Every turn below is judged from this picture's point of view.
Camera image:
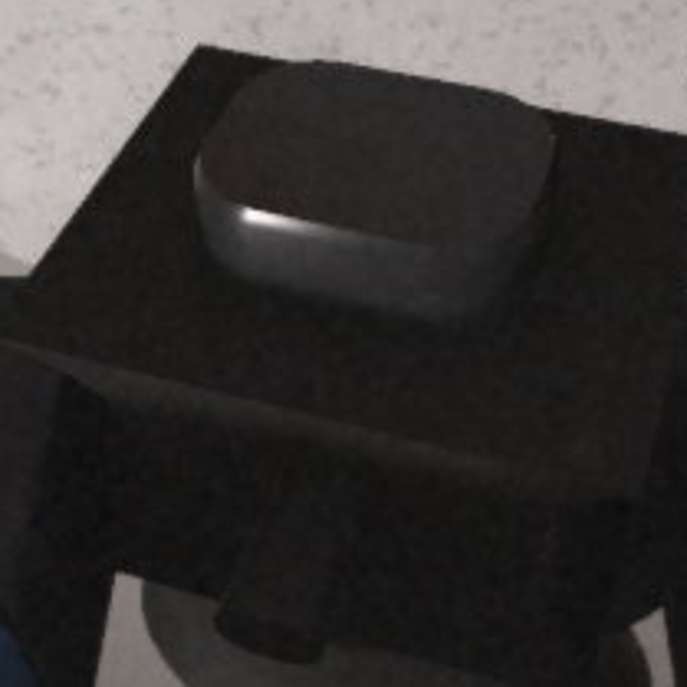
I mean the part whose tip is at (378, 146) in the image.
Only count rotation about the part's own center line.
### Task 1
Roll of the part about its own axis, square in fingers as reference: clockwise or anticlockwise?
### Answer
clockwise

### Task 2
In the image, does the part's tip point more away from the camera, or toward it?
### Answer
toward
